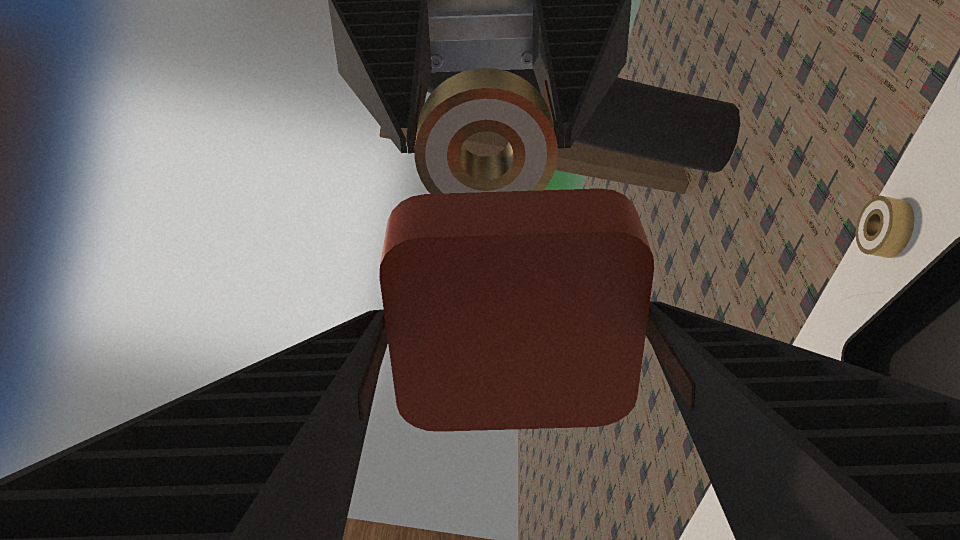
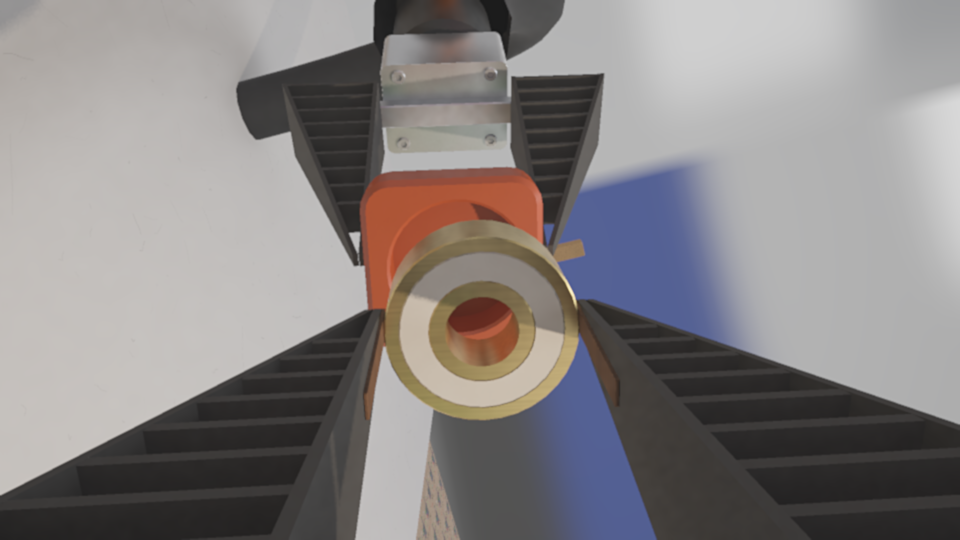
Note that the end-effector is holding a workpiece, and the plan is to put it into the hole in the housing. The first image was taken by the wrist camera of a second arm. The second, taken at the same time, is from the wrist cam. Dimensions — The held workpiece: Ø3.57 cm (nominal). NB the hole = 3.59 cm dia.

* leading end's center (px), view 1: [486, 156]
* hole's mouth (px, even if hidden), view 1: [506, 292]
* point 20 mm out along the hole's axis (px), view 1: [503, 237]
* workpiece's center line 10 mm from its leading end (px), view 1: [485, 138]
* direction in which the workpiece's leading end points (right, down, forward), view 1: [0.01, 0.58, -0.81]
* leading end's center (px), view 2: [478, 307]
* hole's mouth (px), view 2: [458, 269]
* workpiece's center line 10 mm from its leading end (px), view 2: [481, 325]
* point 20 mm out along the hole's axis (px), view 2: [460, 293]
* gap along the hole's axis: 47.7 mm
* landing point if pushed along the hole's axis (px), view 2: [469, 246]
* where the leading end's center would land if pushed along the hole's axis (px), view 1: [490, 267]
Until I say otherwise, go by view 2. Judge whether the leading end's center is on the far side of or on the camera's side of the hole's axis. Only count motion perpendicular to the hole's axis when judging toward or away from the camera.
camera's side
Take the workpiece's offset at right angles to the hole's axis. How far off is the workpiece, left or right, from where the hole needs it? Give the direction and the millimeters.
3.5 mm right
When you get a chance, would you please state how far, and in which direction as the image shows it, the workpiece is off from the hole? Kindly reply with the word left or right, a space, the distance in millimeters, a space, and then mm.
right 3.5 mm
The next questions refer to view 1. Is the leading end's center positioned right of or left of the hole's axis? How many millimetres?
2.9 mm left
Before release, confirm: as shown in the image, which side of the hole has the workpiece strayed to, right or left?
Left
